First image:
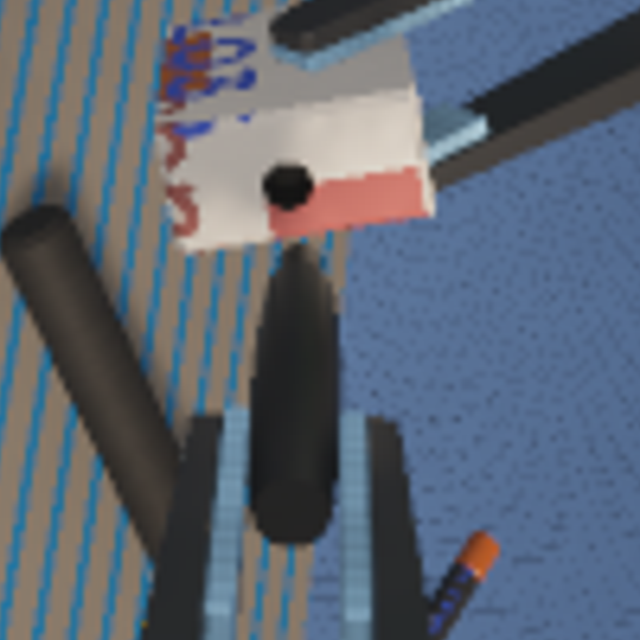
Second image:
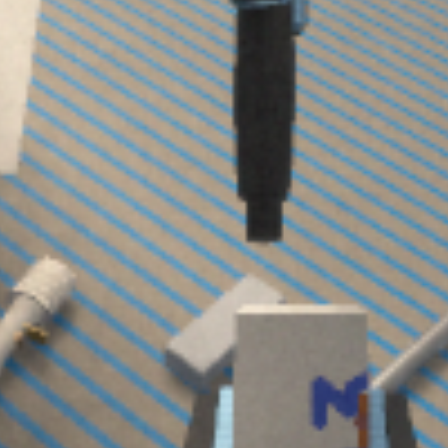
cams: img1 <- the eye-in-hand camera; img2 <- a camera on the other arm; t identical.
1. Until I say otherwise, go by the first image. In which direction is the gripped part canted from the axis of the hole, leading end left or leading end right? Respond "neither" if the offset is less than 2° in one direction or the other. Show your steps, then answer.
Leading end at (300, 261)
30 mm back along its center line: (295, 421)
If it were straight, that would be at (309, 415)
The difference has a component of 15.0 px left
At about 10.25 px/mm, that's 15.0 / 10.25 = 1.5 mm
Its back end leans asin(1.5 / 30) = 3° that way, so its leading end points right
=> right
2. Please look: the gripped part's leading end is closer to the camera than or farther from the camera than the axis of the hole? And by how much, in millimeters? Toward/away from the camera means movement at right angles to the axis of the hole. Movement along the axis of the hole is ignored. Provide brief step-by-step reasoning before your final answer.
The first image: leading end at (300, 261), hole at (288, 186)
The second image: leading end at (263, 240), hole at (294, 314)
Let g be the gap along the axis, d the offset away from the first image's camera, and s the offset to the right in the first image
s ≈ 1.0 mm
In the first image it looks 8.6 mm out along the axis: 0.45 g + 0.89 d = 8.6
In the second image it looks 10.2 mm out along the axis: 1.0 g - 0.01 d + 0.07 s = 10.2
Solving: g = 10.2 mm, d = 4.5 mm
=> farther, 4.5 mm
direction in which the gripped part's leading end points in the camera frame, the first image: [0.00, -0.30, 0.95]
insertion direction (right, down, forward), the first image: [-0.04, -0.28, 0.96]
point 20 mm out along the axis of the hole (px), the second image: (295, 173)
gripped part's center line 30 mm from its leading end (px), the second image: (264, 42)
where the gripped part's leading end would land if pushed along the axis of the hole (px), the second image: (262, 313)
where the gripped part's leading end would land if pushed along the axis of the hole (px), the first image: (298, 218)
